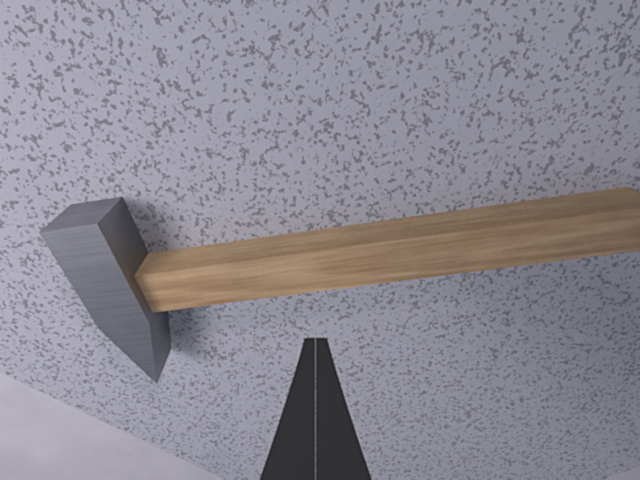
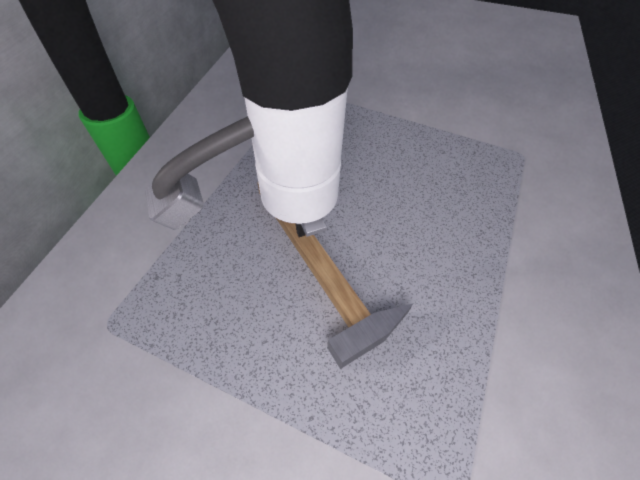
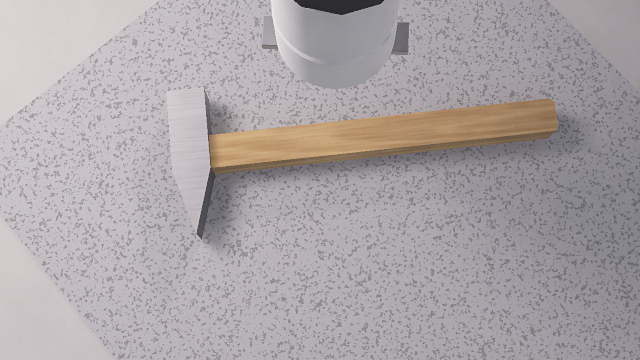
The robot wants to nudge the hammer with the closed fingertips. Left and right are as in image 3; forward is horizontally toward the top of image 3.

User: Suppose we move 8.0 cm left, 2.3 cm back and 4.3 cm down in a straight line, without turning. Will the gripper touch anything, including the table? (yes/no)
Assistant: no
